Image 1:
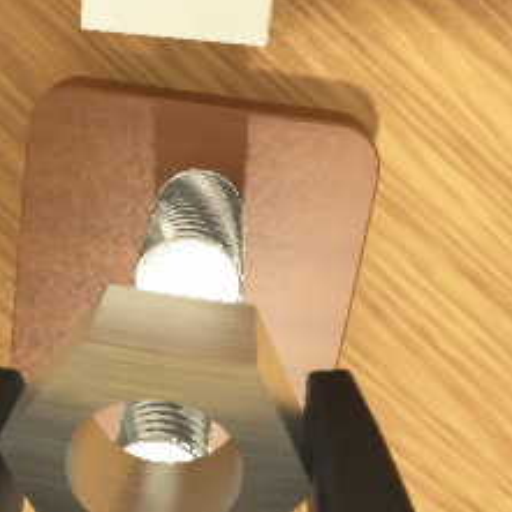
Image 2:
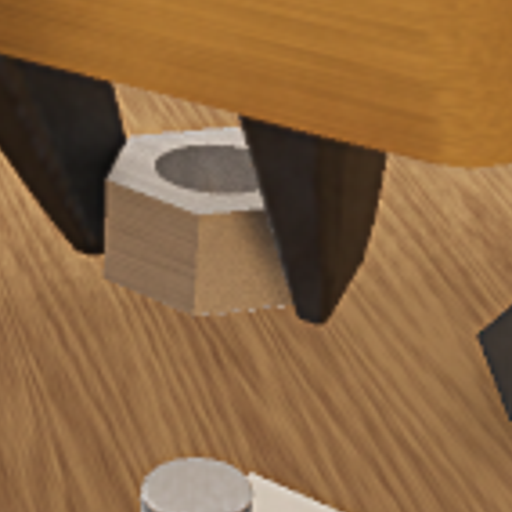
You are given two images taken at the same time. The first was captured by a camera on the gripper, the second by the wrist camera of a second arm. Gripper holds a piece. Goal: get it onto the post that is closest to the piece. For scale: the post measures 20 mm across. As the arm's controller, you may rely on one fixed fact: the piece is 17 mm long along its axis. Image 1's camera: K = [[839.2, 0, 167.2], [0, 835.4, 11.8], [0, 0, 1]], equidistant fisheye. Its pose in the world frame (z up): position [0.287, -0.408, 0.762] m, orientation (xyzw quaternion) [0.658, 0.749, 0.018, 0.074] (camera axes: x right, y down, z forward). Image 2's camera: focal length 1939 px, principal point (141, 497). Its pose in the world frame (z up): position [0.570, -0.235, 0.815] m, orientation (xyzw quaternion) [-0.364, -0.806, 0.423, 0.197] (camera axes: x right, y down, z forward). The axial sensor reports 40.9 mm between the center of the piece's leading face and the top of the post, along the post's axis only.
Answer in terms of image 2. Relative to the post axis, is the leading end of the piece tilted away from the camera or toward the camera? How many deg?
3° toward
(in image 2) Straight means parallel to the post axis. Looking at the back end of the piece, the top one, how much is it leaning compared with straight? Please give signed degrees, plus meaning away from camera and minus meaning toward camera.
+3°
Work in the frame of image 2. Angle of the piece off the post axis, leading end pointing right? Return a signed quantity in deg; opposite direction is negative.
-2
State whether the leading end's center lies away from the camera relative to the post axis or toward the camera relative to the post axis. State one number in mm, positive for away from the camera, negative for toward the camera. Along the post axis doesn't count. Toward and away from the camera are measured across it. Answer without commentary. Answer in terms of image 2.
2
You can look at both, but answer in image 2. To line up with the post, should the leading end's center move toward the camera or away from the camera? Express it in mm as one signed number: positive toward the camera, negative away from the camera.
2
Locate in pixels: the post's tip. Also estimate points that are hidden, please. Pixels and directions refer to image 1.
(187, 287)
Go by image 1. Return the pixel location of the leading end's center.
(166, 400)
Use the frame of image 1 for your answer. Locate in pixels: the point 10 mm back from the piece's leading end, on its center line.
(159, 440)
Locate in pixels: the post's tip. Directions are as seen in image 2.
(197, 487)
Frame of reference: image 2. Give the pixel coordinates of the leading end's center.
(211, 267)
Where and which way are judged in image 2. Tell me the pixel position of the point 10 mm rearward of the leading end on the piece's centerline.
(215, 210)
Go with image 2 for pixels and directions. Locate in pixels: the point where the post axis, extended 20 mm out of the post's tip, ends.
(200, 387)
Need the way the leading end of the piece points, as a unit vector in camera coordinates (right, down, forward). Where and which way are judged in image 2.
[-0.04, 0.85, 0.53]
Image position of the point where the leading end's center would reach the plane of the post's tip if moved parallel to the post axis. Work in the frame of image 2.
(204, 479)
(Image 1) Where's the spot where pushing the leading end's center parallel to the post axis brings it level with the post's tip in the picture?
(186, 273)
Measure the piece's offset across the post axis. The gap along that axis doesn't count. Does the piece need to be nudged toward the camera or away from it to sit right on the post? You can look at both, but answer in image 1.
Away from it
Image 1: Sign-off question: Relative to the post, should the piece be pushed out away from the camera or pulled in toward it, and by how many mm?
Out away from the camera, 3 mm
